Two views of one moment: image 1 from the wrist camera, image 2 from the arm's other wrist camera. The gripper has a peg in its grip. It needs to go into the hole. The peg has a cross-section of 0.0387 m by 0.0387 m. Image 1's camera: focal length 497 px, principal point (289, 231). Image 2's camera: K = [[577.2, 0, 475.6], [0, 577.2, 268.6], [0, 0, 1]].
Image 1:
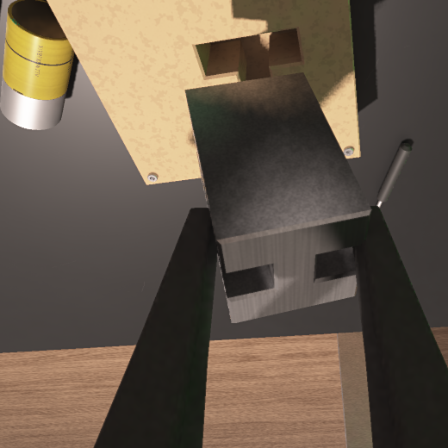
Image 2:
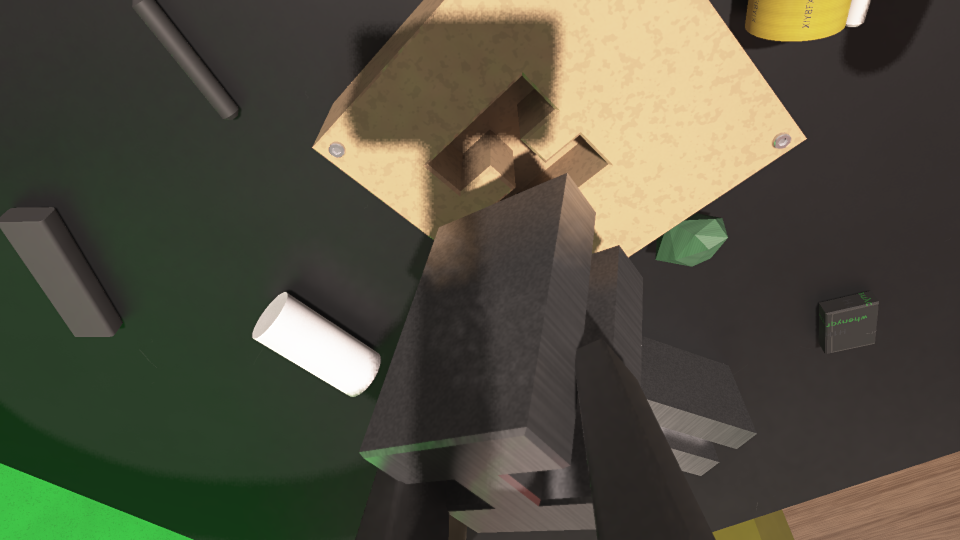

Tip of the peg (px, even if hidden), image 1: (248, 127)
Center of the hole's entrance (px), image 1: (256, 82)
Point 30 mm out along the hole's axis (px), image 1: (253, 129)
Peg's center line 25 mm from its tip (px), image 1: (264, 175)
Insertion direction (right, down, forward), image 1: [-0.01, -0.77, 0.64]
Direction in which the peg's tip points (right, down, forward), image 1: [-0.25, -0.74, 0.62]
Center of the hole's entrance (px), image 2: (518, 165)
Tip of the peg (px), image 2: (540, 250)
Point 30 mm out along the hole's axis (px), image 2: (522, 222)
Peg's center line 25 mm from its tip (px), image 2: (527, 326)
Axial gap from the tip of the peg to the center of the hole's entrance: 36.6 mm
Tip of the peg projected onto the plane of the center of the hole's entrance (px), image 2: (532, 177)
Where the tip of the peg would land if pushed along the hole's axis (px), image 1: (252, 69)
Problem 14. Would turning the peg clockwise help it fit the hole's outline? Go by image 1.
No.
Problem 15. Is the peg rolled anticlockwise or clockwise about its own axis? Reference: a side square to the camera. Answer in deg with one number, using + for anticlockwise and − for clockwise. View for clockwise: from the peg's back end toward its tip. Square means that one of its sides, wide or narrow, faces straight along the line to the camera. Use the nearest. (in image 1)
-11
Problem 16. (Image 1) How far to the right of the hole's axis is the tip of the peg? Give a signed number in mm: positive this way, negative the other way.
-1.9
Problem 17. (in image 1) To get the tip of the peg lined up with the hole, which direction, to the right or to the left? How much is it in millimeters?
1.9 mm right
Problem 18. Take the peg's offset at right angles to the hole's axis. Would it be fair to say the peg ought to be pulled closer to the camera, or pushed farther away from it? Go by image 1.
pushed
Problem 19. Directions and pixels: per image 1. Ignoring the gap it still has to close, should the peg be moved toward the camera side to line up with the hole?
No
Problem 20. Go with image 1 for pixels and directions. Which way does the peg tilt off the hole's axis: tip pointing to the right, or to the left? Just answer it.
Left
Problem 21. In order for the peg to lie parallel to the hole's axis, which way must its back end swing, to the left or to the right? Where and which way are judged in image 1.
Left
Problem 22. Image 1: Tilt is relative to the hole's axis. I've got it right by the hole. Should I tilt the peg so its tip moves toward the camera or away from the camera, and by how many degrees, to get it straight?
Tip toward the camera, 2°
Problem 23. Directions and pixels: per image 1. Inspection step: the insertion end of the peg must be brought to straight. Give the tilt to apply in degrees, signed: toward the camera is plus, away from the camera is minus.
2°
